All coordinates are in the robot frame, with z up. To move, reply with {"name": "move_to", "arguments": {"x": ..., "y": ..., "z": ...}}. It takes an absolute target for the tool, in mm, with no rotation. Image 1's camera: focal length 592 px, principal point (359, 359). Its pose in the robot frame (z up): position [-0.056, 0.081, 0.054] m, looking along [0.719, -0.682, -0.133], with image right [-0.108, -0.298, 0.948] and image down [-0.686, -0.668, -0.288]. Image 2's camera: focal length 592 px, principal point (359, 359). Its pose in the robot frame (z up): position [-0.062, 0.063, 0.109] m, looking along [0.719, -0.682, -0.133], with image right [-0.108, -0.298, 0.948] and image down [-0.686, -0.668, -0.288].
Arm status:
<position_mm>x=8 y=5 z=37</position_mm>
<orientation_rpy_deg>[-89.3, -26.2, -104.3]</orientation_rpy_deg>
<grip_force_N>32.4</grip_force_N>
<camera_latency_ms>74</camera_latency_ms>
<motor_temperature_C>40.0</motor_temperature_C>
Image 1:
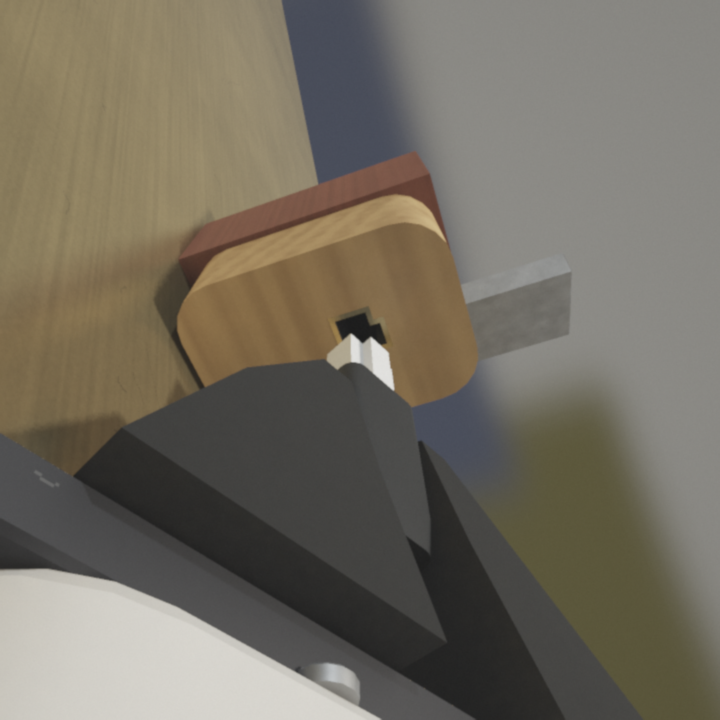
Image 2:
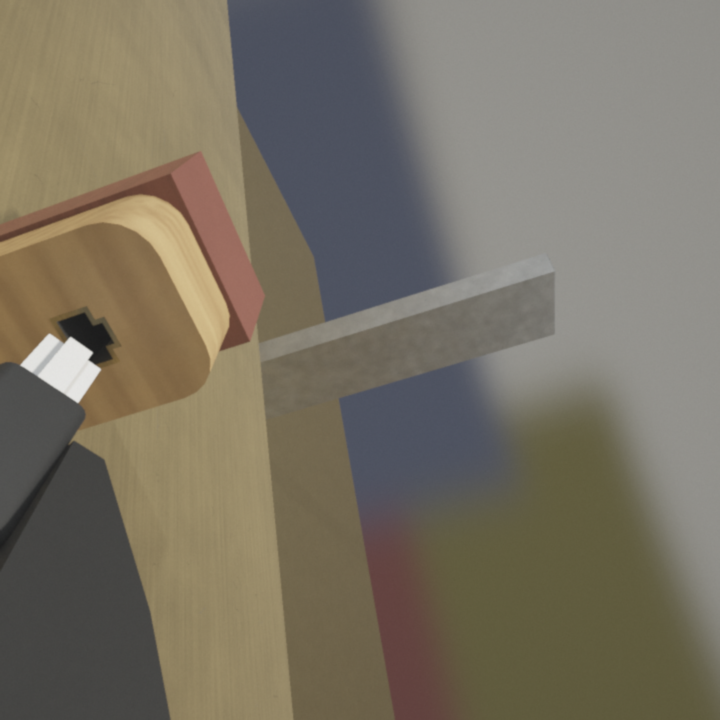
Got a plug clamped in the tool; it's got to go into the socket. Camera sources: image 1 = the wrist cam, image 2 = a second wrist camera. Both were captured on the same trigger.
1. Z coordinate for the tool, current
37 mm
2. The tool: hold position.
{"name": "move_to", "arguments": {"x": 8, "y": 5, "z": 37}}
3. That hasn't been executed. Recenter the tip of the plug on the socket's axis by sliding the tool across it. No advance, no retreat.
{"name": "move_to", "arguments": {"x": 8, "y": 5, "z": 37}}
